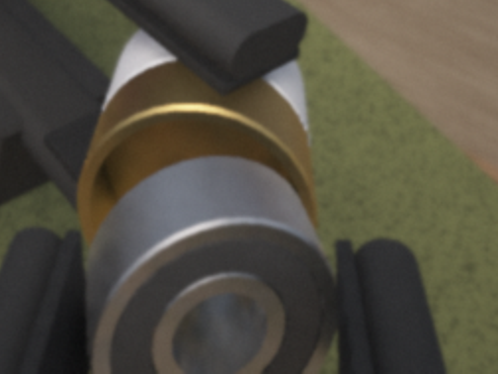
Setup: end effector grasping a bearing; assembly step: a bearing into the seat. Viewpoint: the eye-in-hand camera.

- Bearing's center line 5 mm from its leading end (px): (211, 303)
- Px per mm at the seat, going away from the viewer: 7.1
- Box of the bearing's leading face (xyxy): [84, 156, 308, 360]
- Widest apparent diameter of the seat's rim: 216 px
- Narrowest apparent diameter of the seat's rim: 182 px
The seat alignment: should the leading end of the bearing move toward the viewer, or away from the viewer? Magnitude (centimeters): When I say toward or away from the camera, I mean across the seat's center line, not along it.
0.1 cm away
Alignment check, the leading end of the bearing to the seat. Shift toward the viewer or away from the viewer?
Away
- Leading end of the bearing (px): (200, 260)
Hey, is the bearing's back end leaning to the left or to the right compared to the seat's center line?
Right
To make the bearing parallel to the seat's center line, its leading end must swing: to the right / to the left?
Right
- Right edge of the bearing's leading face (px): (308, 249)
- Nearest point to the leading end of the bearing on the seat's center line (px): (188, 270)
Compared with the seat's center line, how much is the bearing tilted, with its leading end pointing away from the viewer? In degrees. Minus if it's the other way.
3
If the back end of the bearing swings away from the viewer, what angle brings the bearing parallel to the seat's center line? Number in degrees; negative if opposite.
3
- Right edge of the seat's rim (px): (302, 231)
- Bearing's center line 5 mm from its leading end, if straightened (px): (196, 304)
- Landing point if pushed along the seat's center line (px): (205, 206)
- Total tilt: 17 degrees
